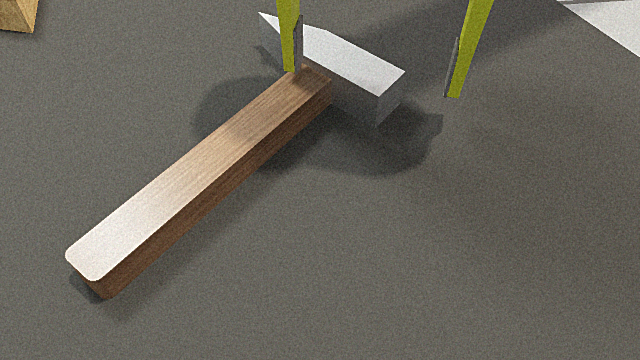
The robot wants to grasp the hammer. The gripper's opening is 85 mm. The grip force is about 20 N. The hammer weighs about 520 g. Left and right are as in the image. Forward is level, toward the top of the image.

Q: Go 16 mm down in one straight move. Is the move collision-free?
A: No.
